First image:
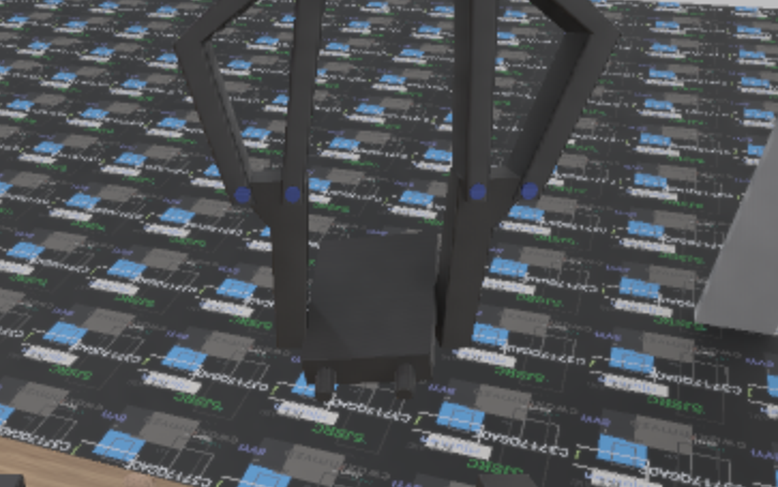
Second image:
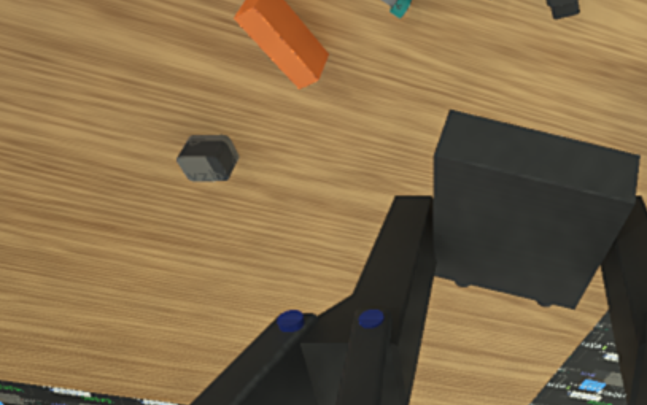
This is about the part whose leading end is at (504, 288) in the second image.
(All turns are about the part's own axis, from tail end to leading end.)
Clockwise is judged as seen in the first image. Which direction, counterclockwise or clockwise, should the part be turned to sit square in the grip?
clockwise
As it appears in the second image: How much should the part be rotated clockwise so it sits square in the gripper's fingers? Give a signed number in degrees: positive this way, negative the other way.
-11
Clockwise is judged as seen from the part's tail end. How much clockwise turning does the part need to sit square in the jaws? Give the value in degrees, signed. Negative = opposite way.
-11
